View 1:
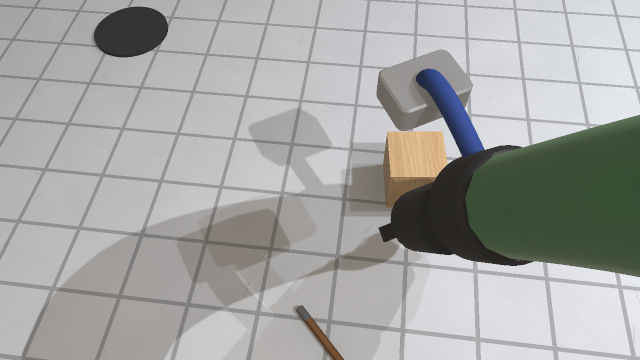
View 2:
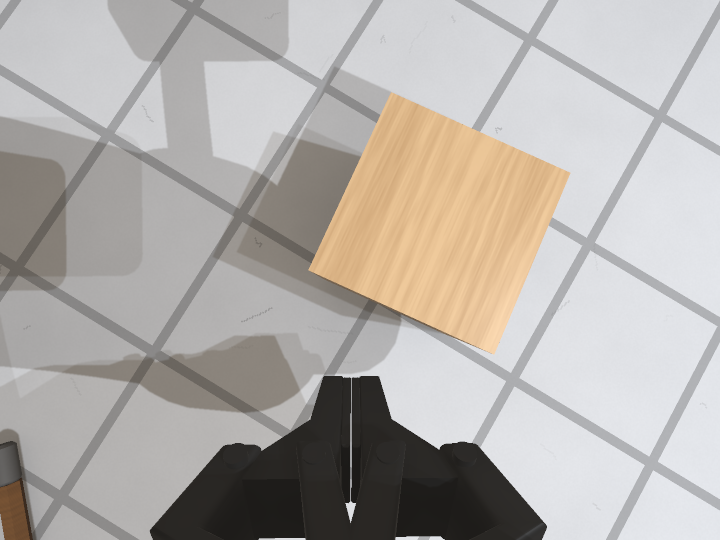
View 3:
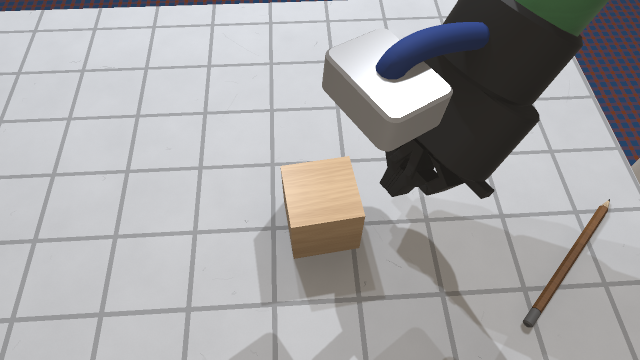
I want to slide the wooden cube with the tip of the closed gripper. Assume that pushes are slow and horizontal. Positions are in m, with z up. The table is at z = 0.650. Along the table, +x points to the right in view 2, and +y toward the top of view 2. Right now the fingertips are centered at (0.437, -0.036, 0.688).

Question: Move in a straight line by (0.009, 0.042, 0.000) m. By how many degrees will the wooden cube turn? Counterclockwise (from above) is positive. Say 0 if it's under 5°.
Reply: -19

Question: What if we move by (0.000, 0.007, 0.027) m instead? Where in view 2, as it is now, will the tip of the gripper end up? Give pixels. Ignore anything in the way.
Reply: (351, 409)

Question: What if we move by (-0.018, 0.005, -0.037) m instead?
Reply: (301, 362)

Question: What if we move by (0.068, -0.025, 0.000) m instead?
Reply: (608, 499)

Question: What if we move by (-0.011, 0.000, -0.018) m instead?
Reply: (315, 388)

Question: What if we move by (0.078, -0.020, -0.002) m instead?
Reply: (641, 476)

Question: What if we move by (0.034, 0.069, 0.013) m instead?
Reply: (488, 132)
